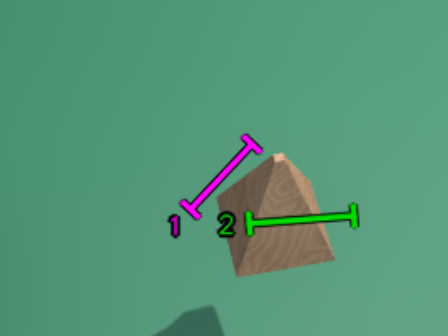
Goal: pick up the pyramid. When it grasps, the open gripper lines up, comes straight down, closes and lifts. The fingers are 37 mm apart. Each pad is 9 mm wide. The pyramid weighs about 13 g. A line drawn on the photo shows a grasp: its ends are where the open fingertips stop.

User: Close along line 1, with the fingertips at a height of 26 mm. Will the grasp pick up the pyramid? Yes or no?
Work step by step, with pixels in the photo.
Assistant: Open fingertips: [190, 209] and [251, 144]
Way in: clear.
Between the pads: nothing. They close 3 mm to the side of it.
Answer: No
